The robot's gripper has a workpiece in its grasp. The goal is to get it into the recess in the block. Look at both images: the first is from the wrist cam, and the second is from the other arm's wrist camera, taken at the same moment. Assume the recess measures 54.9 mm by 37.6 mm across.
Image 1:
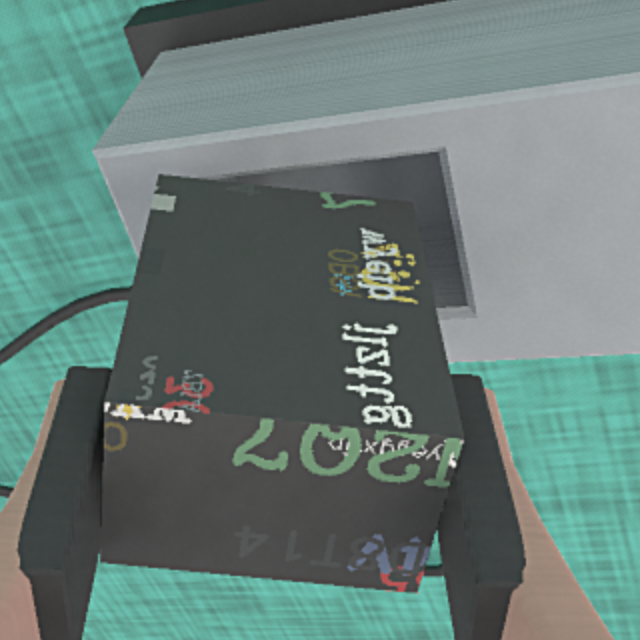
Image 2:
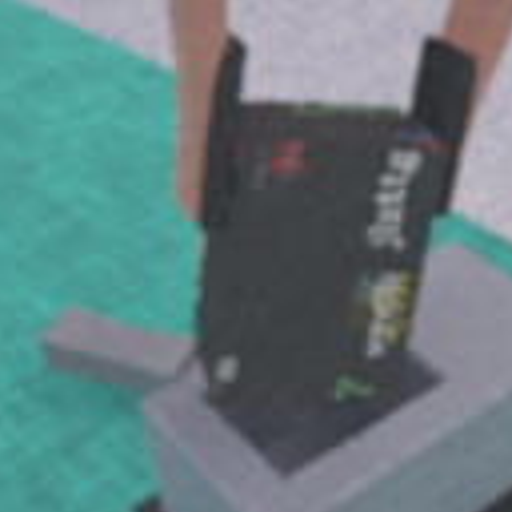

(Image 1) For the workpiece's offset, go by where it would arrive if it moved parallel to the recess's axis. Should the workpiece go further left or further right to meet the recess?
right
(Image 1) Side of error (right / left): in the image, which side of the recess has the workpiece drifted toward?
Left
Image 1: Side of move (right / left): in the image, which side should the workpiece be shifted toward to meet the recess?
Right
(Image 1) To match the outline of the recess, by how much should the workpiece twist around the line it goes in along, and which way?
Anticlockwise, 22°.
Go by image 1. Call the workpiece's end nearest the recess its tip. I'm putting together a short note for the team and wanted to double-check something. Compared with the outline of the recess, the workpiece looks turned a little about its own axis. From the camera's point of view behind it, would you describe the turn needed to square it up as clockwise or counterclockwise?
Counterclockwise
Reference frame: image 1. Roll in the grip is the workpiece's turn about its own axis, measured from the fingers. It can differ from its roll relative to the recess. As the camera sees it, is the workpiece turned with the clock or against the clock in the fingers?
with
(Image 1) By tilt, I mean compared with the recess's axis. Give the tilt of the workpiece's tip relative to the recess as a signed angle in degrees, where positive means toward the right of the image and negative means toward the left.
-10°
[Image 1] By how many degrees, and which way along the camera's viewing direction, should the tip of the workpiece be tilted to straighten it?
9° toward the camera
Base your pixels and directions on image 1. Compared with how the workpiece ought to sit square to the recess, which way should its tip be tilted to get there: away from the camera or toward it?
Toward it
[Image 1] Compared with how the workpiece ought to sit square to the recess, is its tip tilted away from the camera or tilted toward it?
Away from the camera
